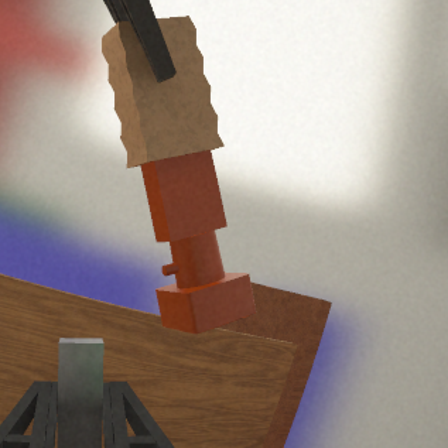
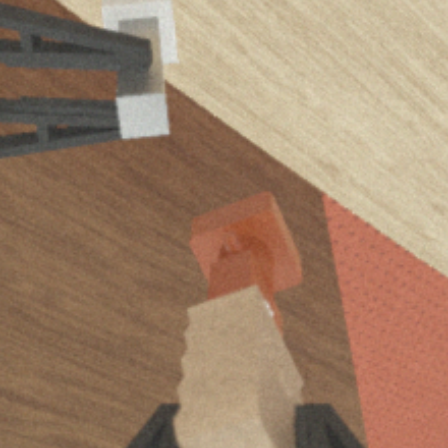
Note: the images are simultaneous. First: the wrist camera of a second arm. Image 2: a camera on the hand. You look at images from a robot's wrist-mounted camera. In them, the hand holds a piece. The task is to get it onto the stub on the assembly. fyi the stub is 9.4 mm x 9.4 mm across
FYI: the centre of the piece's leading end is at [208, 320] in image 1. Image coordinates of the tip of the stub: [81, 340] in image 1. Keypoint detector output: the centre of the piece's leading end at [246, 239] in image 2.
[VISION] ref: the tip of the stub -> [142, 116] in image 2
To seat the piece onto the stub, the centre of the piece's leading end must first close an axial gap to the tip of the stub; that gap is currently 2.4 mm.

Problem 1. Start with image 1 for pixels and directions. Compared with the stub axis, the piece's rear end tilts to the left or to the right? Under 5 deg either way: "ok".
left

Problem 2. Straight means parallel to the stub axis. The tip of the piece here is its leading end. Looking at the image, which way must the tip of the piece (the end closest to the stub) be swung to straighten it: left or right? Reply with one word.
left

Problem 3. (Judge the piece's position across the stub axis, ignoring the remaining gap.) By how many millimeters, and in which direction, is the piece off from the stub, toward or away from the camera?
21.9 mm away from the camera

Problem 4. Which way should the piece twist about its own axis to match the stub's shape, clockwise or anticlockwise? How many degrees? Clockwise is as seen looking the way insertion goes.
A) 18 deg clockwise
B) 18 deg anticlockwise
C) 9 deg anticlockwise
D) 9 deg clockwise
A

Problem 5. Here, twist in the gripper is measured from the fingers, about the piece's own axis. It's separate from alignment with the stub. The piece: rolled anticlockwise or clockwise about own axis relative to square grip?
anticlockwise

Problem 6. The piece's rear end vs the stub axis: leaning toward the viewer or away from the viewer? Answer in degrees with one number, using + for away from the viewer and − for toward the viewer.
-7

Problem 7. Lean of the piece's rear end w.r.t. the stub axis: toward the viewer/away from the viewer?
toward

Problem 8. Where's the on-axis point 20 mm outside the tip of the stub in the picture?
[82, 250]

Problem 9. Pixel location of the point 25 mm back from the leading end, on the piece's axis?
[189, 224]

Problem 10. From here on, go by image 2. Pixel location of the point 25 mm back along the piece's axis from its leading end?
[246, 297]

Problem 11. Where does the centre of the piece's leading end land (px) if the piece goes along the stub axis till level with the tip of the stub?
[244, 232]

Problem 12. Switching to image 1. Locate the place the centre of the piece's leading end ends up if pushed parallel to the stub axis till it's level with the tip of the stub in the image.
[208, 330]

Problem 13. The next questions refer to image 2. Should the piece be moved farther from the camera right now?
No
